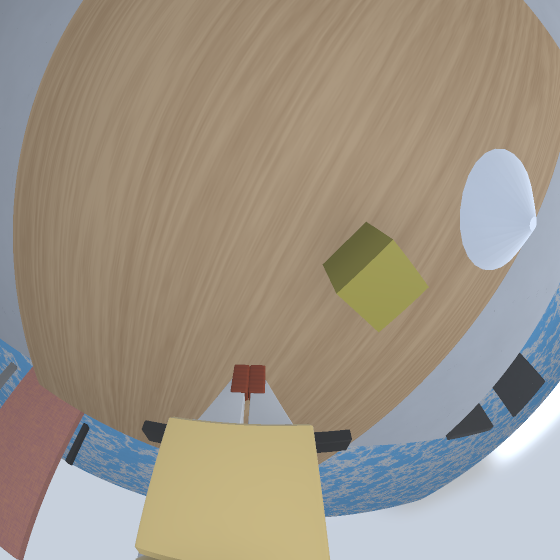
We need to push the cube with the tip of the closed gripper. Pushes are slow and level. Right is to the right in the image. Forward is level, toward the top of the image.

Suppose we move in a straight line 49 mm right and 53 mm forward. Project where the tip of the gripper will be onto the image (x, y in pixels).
(354, 280)

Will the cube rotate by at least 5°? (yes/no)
yes

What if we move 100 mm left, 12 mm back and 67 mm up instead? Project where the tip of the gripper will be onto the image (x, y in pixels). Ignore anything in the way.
(60, 451)
